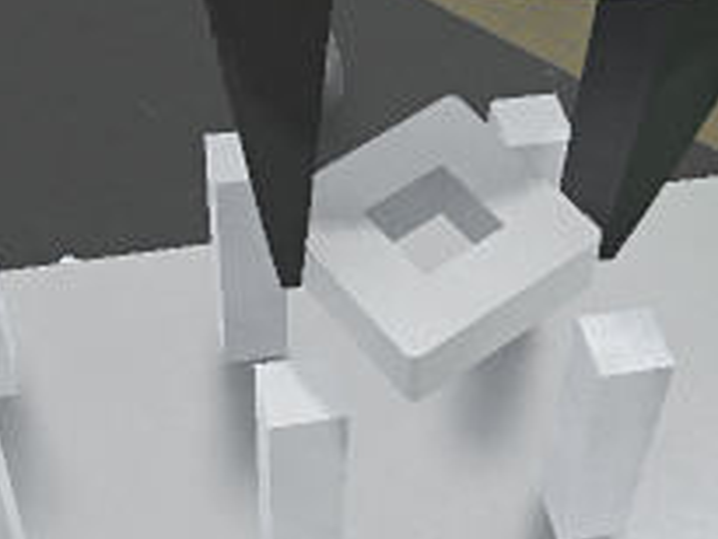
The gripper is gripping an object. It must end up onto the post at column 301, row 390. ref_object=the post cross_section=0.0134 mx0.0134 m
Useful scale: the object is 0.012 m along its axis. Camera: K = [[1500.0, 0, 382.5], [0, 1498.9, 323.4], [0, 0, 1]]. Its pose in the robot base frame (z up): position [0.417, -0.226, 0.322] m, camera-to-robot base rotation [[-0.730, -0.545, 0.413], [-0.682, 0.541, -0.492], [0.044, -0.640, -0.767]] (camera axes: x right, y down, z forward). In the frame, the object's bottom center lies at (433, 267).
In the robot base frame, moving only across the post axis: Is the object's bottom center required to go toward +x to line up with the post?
yes
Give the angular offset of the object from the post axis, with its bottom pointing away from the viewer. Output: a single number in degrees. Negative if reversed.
+6
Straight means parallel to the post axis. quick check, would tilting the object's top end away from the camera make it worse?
no
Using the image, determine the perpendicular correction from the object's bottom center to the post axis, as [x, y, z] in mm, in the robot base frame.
[12.7, 15.8, 0.0]
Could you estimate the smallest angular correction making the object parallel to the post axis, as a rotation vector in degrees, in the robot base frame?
[7, 1, 0]
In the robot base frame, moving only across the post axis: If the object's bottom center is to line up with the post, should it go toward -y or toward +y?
+y
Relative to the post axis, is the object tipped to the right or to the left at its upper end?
left
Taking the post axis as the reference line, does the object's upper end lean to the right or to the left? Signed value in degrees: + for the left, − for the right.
+4
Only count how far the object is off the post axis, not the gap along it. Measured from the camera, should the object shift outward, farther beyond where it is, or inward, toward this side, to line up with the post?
Inward
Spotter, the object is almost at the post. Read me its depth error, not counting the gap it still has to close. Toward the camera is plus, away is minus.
-4 mm
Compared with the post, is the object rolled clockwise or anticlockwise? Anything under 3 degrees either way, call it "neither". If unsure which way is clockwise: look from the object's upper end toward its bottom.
anticlockwise
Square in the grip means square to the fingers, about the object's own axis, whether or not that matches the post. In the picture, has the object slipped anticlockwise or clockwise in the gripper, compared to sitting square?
anticlockwise
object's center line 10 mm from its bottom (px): (433, 227)
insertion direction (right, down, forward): [-0.04, 0.64, 0.77]
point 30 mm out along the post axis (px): (301, 269)
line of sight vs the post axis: 37 degrees
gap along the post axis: 28 mm
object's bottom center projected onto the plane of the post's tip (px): (421, 379)
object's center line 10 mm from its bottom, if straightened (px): (438, 222)
